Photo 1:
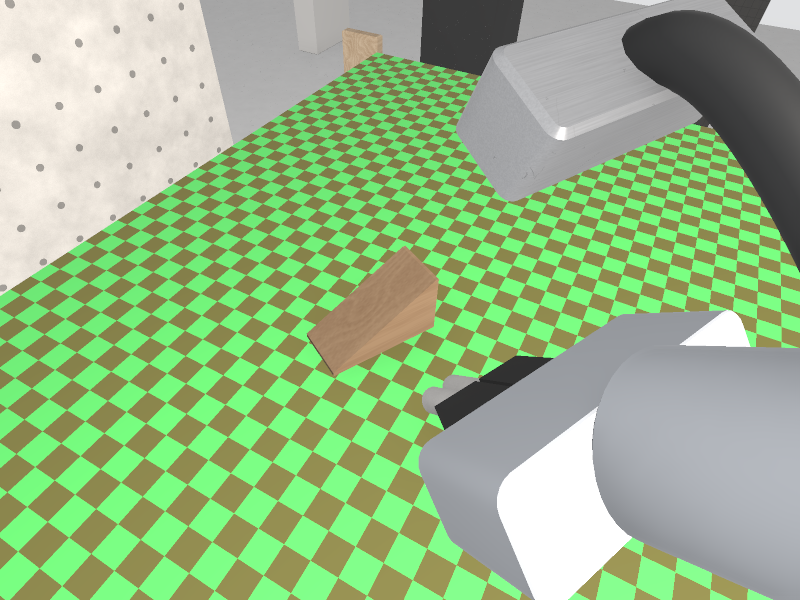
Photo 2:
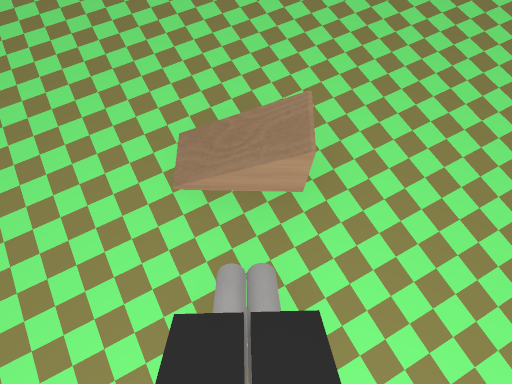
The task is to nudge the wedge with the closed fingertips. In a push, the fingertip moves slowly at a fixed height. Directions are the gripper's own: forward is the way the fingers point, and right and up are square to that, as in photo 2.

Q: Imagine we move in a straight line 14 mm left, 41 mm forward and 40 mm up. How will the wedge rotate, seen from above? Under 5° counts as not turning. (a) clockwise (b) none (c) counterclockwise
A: a
